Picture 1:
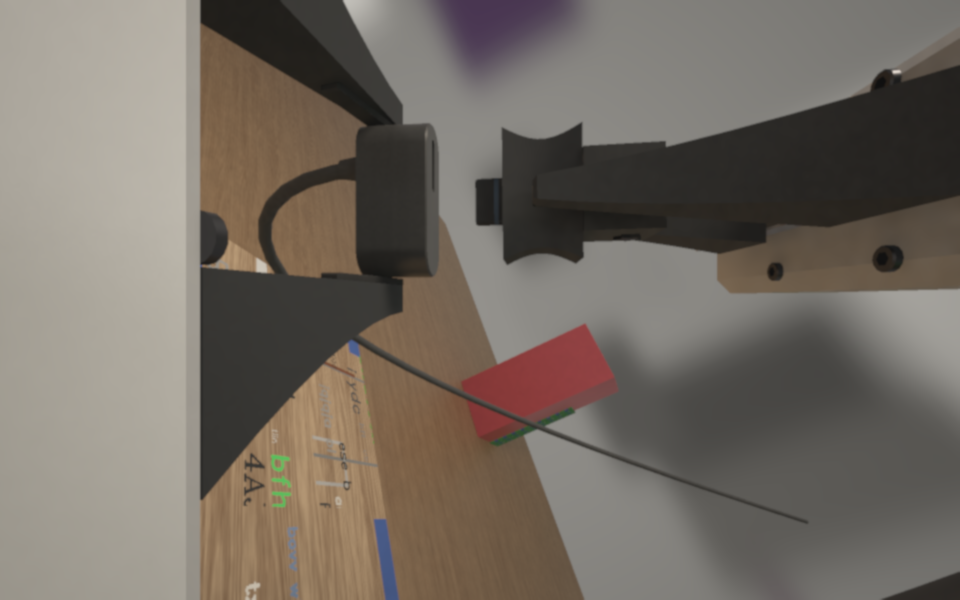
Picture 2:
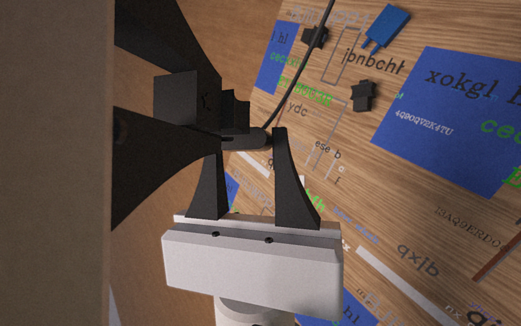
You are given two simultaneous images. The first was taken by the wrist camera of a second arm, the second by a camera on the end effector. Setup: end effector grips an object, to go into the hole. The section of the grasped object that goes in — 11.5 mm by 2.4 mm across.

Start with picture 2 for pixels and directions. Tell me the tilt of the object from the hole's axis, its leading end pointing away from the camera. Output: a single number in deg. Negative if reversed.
-0.5
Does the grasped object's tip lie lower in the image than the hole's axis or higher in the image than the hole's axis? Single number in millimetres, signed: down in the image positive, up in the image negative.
-10
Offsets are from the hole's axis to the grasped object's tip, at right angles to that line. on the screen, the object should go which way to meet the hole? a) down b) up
a
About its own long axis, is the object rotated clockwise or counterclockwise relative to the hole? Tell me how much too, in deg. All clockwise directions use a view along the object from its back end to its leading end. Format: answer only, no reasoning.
0.0 degrees
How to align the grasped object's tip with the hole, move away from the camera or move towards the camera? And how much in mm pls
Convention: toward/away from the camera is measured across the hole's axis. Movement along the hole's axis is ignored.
4 mm away
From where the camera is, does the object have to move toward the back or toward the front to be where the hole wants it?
back
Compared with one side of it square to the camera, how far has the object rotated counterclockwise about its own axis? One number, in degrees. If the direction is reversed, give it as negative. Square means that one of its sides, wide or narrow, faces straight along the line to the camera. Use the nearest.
23.2
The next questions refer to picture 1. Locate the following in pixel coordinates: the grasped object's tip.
(476, 202)
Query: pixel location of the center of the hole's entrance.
(433, 166)
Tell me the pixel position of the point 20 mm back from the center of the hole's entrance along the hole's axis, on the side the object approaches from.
(520, 162)
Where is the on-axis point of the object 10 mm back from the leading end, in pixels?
(516, 201)
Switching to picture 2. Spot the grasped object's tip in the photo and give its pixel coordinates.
(228, 122)
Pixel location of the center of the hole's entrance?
(224, 139)
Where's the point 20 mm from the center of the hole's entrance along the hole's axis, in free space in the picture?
(205, 134)
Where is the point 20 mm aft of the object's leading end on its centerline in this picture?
(207, 113)
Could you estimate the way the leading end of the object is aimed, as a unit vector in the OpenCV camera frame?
[0.32, 0.01, 0.95]
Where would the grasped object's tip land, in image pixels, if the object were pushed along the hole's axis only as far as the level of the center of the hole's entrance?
(235, 125)
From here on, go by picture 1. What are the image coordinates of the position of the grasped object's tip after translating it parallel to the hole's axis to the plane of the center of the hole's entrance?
(440, 203)
